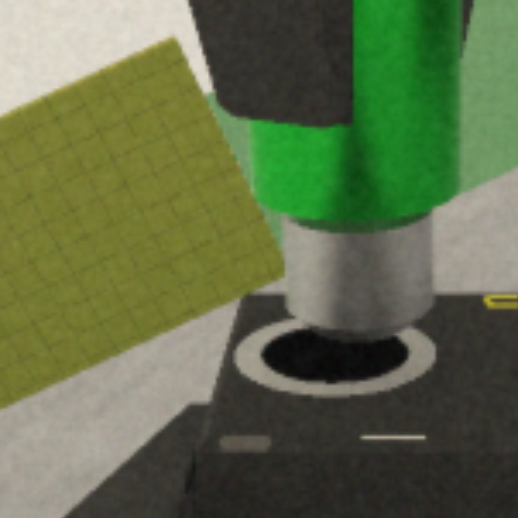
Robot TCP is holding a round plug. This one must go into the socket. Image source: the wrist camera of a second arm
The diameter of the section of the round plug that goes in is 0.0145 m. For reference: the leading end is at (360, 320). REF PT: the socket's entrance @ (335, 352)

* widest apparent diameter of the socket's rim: 148 px
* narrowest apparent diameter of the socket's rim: 59 px
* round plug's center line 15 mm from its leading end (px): (356, 175)
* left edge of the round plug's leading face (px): (309, 321)
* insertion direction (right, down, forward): [0.00, 0.94, 0.34]
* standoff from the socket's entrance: 4 mm
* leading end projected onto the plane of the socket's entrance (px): (360, 357)
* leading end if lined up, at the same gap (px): (334, 315)
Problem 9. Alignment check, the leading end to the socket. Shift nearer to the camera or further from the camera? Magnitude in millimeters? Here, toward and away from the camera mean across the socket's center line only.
1 mm further
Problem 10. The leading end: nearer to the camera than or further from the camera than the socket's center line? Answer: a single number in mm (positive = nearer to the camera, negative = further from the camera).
1
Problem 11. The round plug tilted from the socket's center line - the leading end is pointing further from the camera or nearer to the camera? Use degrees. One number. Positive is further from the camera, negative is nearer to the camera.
2
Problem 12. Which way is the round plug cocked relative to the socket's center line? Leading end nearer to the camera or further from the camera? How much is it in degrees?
2 degrees further
